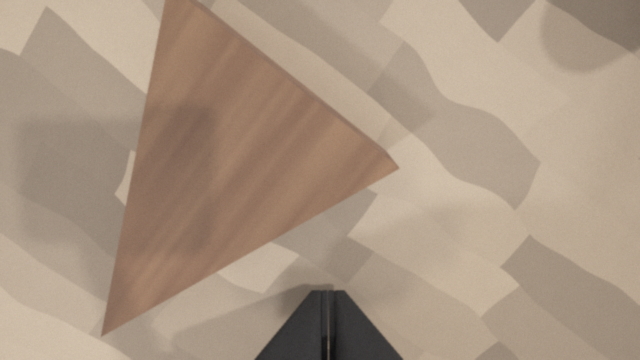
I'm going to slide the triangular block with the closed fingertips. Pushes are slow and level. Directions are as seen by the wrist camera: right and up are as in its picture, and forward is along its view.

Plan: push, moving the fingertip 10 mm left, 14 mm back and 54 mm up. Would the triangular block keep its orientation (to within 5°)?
No.

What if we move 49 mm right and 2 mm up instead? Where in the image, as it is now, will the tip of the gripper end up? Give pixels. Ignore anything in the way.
(460, 297)
